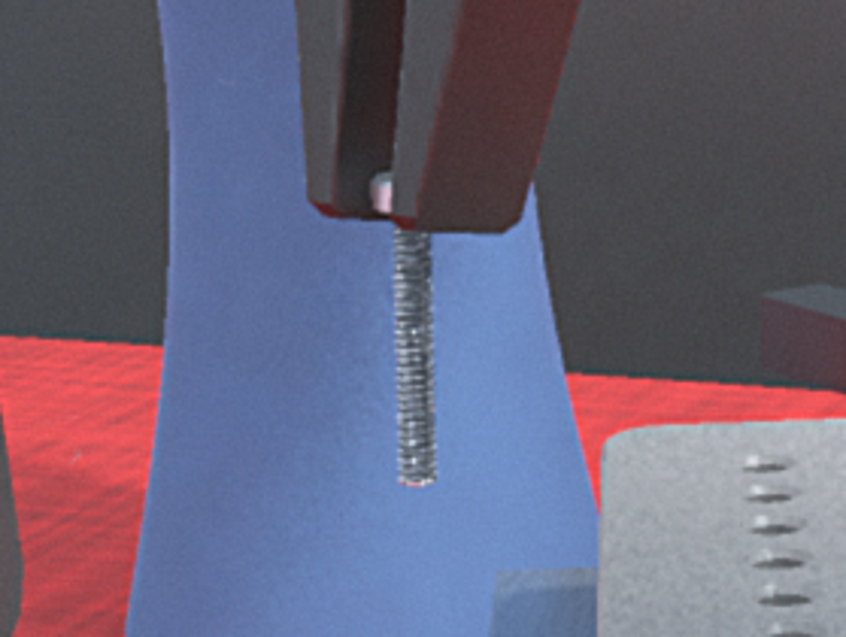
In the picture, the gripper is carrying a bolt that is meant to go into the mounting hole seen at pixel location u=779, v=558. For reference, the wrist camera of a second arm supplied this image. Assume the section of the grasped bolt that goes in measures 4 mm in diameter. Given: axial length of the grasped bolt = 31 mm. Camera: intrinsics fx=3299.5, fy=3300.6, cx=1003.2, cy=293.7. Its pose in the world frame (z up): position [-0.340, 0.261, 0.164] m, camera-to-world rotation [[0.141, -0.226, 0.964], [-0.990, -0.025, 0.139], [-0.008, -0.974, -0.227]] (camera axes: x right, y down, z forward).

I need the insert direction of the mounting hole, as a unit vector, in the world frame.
[0.00, 0.00, -1.00]
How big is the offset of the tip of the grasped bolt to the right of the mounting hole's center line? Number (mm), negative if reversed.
-35.3
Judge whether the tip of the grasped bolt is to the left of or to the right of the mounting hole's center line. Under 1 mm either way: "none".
Left
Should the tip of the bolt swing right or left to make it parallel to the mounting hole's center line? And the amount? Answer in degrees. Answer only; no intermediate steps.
1° right
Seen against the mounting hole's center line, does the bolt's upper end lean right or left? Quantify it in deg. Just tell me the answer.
1° right
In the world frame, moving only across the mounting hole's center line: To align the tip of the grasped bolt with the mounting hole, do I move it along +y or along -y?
-y
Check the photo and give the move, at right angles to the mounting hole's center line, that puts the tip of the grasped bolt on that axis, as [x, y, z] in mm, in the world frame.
[0.7, -36.5, 0.0]
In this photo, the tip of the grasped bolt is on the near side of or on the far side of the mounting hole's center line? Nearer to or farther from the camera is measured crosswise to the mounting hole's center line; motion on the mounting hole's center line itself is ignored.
Far side
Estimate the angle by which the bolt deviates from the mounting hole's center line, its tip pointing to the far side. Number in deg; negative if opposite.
0
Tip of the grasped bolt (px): (417, 481)
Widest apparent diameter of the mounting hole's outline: 53 px
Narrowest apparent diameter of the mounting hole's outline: 16 px
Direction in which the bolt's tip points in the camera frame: [-0.02, 0.97, 0.22]
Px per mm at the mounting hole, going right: 10.1
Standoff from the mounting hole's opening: 6.9 mm
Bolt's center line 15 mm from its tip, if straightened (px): (410, 335)
